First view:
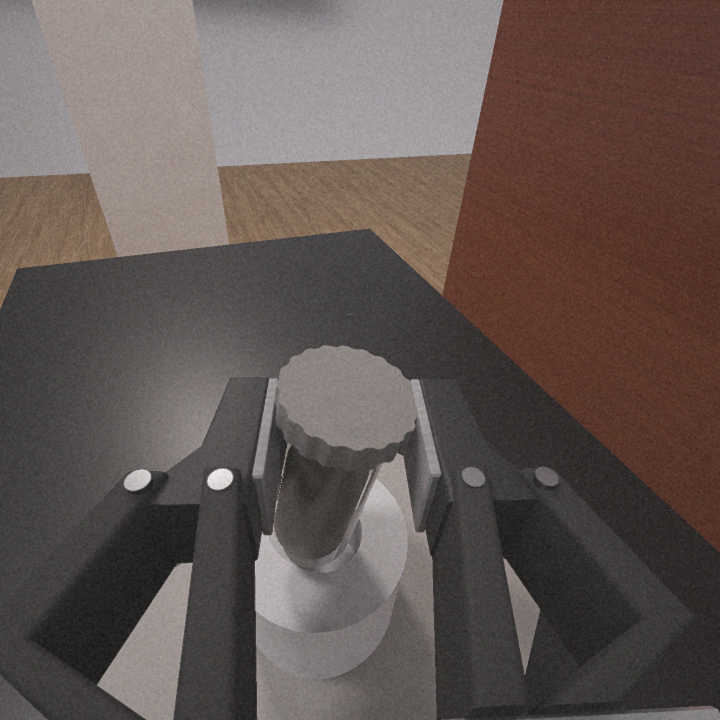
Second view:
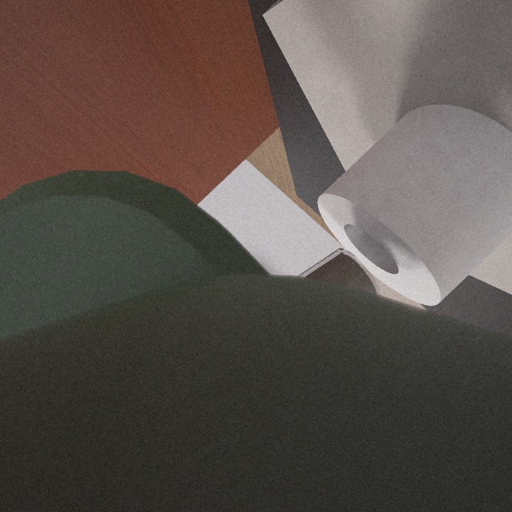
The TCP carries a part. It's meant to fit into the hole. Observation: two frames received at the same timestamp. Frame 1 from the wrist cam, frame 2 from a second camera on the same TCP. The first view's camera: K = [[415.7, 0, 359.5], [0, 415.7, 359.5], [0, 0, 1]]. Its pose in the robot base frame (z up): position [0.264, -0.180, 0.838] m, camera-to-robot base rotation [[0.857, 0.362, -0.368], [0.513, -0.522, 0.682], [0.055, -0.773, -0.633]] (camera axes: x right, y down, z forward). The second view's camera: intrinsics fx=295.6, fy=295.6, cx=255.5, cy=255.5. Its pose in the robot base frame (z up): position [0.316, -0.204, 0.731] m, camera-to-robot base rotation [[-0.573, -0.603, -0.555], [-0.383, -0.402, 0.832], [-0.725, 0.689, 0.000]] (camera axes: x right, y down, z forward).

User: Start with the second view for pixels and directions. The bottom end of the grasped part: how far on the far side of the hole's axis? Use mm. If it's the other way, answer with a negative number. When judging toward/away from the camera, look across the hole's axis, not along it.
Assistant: -2.9

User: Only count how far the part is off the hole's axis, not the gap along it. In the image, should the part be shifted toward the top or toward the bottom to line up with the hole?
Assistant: Toward the top

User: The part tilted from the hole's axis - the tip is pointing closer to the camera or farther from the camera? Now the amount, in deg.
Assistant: 3° farther

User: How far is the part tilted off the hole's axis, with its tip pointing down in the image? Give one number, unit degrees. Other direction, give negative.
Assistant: 10
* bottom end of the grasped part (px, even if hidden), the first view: (309, 526)
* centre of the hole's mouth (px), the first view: (321, 531)
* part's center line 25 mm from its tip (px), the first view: (322, 484)
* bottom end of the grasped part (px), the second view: (360, 275)
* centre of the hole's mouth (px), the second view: (369, 249)
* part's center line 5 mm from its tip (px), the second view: (350, 281)
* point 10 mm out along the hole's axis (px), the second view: (352, 265)
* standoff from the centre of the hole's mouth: 11.3 mm
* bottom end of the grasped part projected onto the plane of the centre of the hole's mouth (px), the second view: (380, 256)
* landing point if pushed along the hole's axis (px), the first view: (310, 542)

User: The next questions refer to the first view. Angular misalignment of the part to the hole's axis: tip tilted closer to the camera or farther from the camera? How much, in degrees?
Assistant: 1° farther

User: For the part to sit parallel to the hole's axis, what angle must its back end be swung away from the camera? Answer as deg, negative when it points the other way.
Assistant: 1
